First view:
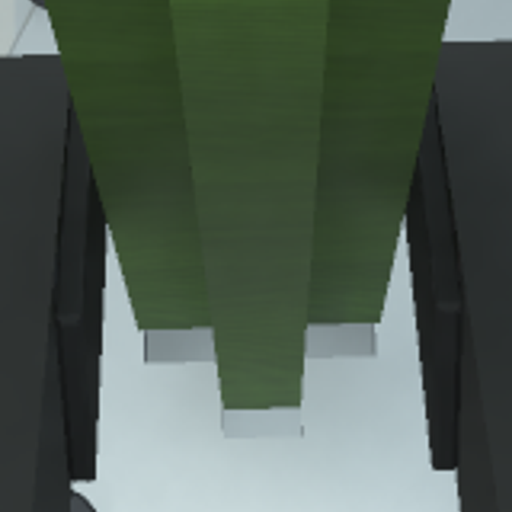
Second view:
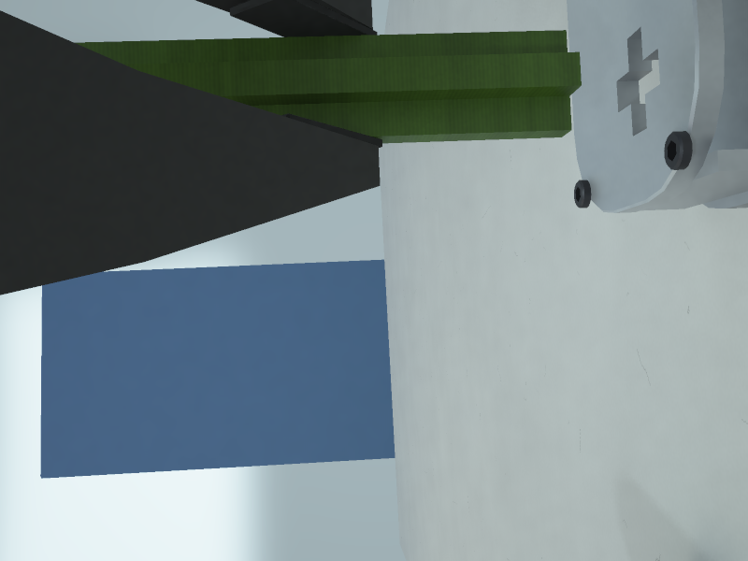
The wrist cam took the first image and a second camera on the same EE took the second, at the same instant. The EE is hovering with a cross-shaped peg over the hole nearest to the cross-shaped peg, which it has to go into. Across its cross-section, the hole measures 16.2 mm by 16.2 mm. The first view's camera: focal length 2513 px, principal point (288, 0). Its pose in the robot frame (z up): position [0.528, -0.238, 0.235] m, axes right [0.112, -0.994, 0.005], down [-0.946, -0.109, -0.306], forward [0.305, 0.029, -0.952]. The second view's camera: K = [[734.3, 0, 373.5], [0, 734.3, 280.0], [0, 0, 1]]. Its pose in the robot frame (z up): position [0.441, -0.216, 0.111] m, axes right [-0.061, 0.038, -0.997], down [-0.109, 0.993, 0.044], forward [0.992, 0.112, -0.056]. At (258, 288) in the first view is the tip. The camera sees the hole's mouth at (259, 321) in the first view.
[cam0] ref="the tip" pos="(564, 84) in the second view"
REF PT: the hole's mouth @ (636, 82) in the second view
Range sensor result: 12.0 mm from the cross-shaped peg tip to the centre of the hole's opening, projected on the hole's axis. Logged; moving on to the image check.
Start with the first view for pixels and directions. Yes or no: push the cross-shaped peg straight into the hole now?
Yes. It's lined up and straight, so slide it straight in.
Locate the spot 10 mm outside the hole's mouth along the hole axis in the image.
(258, 293)
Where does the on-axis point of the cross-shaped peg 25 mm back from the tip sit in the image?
(255, 200)
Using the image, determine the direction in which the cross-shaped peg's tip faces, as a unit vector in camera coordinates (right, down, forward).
[-0.01, 0.31, 0.95]
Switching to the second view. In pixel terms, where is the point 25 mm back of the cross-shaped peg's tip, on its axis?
(409, 89)
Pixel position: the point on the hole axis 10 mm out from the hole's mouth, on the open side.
(575, 84)
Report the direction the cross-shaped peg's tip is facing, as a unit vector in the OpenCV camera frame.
[1.00, -0.04, 0.06]
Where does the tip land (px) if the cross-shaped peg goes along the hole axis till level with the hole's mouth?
(636, 82)
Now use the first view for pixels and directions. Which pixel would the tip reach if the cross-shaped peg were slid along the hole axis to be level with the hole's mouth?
(259, 321)
